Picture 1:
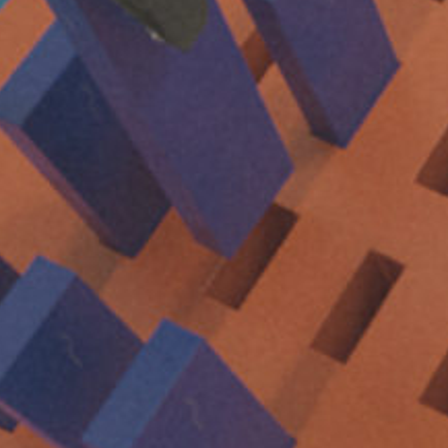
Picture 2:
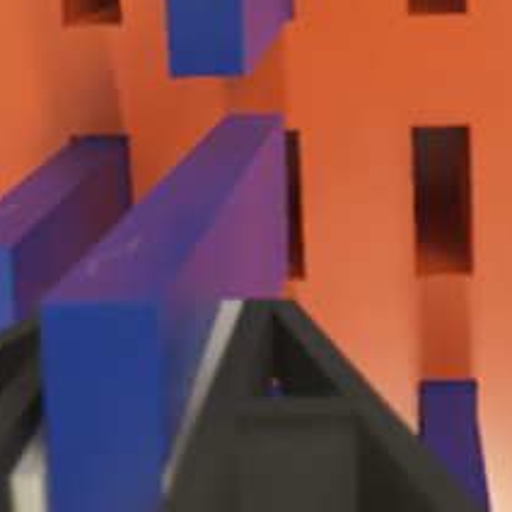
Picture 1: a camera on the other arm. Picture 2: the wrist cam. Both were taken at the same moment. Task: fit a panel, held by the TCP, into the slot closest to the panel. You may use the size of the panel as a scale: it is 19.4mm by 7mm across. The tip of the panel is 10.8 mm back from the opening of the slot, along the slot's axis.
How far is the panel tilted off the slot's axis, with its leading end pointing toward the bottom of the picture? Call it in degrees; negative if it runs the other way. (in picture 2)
+3
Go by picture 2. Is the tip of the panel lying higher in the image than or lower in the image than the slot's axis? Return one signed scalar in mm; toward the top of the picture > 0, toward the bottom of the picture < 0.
+4.6
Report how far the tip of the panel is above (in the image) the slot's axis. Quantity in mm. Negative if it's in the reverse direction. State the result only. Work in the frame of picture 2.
+4.6
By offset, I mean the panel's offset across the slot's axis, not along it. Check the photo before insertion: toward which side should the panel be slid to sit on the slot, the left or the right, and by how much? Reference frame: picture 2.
The right, 0.8 mm
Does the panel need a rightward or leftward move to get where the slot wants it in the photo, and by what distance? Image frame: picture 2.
Rightward, 0.8 mm
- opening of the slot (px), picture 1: [251, 253]
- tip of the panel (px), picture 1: [246, 206]
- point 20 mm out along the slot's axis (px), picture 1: [219, 208]
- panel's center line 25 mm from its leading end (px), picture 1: [209, 136]
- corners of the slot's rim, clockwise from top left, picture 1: [265, 198], [301, 215], [237, 311], [201, 293]
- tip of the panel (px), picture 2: [257, 191]
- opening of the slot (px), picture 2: [272, 206]
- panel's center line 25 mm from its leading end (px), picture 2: [233, 236]
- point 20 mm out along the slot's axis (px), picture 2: [256, 249]
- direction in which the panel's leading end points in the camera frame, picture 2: [0.00, -0.08, 1.00]
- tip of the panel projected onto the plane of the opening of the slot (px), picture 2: [266, 172]
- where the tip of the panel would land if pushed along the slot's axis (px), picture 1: [263, 230]
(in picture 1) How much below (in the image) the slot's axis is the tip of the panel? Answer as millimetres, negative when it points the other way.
-4.4
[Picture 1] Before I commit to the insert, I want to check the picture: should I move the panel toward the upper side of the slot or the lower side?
Move it toward the lower side in the picture.
